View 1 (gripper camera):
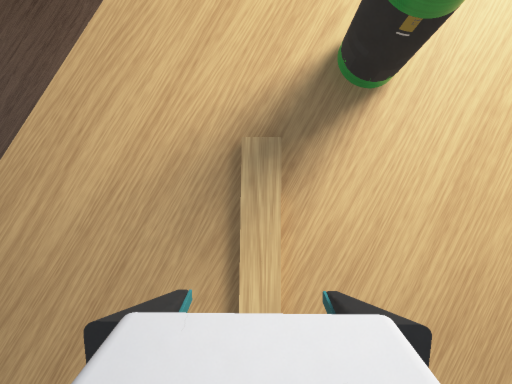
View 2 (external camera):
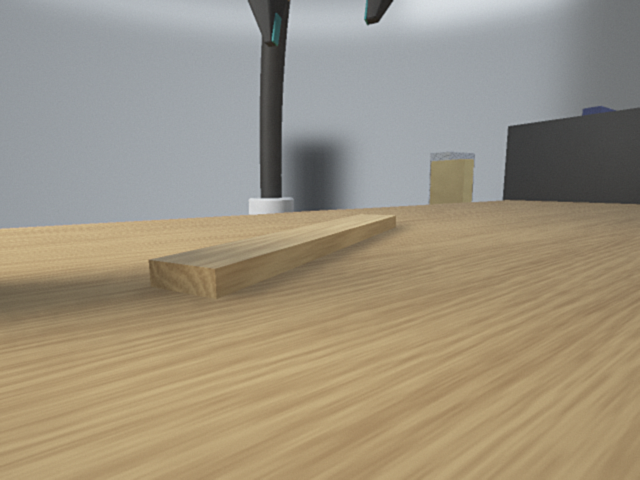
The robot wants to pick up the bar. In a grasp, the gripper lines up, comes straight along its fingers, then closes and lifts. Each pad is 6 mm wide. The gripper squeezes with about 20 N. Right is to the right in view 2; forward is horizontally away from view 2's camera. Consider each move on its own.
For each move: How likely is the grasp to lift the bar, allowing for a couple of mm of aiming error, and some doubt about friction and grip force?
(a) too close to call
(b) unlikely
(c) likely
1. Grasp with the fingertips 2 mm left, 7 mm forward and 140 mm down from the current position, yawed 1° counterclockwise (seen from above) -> c
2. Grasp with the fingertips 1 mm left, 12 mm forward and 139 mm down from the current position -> c
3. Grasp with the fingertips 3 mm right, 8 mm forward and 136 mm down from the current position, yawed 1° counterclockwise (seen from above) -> a
